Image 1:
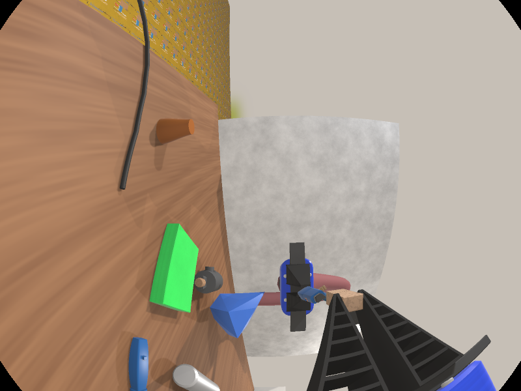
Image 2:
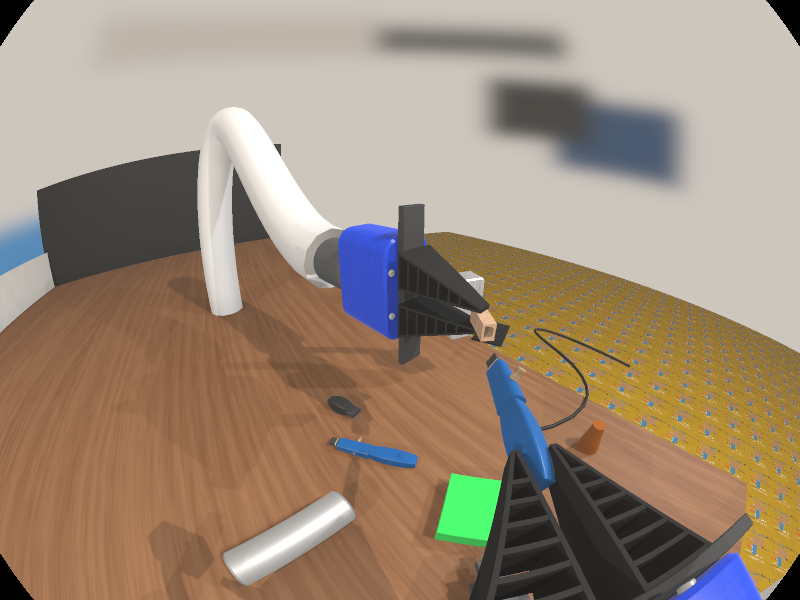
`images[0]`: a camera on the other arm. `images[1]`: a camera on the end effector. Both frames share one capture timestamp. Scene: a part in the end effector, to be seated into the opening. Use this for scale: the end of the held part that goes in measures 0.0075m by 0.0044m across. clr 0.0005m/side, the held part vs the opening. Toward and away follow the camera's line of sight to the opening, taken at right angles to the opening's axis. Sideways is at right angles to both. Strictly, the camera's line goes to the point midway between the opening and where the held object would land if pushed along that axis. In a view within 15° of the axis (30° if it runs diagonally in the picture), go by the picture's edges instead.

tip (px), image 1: [320, 297]
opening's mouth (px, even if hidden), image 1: [335, 296]
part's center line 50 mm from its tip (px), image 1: [307, 293]
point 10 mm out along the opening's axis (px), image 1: [329, 294]
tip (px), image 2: [492, 359]
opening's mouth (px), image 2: [488, 332]
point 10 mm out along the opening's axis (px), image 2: [494, 342]
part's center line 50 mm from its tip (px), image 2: [519, 429]
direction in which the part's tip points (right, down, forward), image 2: [0.04, -0.38, 0.92]
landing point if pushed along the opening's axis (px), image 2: [481, 336]
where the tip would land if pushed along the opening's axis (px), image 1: [331, 303]
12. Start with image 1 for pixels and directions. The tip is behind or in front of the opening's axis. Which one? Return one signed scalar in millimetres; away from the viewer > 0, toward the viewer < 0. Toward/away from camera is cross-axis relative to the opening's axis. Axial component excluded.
-0.1
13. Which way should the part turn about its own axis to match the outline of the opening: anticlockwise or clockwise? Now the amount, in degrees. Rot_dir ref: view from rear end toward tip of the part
anticlockwise, 31.0°
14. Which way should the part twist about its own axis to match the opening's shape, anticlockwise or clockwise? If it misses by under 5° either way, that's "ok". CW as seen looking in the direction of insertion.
anticlockwise
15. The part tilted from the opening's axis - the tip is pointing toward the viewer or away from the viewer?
toward
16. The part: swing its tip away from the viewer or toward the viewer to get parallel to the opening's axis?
away
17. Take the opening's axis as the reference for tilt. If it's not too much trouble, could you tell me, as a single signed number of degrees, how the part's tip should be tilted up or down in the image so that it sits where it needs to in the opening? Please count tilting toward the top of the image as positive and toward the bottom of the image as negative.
-3.0°
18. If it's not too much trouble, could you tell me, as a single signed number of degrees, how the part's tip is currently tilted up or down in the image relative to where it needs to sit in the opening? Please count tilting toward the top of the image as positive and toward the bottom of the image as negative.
+3.0°
